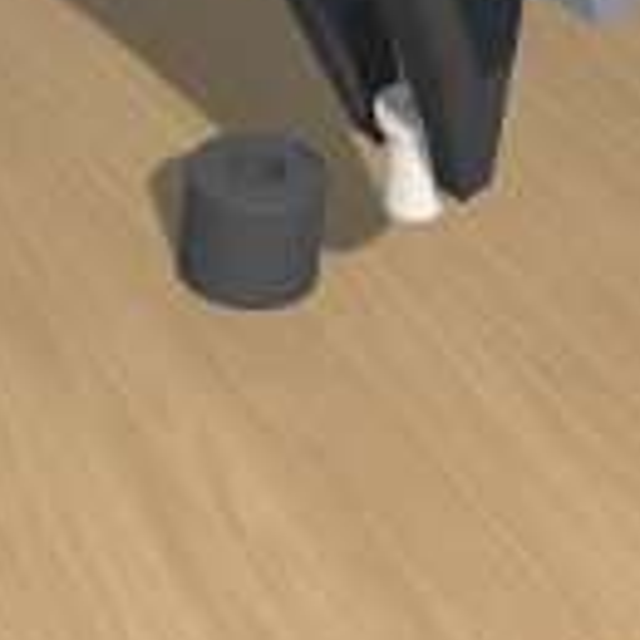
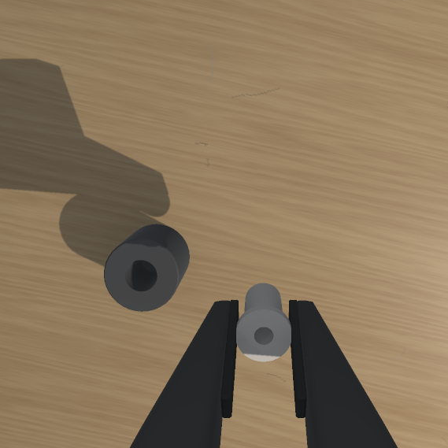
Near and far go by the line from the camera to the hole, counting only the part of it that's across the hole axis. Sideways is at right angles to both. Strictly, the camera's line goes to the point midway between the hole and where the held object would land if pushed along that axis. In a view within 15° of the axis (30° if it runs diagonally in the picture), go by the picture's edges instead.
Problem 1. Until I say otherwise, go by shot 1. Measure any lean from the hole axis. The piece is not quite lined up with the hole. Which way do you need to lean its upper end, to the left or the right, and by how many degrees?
To the right, 3°
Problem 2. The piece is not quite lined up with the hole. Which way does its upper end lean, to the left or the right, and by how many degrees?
To the left, 3°
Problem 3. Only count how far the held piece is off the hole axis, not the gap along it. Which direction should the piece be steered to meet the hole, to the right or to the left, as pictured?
It should be steered to the left.
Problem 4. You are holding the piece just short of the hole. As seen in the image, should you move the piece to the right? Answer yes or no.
No
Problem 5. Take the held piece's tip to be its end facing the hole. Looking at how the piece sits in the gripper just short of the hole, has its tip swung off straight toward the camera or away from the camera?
Its tip has swung 3° away from the camera.
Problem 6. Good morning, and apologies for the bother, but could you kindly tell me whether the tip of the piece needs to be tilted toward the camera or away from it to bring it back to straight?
Toward
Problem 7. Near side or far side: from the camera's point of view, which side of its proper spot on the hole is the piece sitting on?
Near side
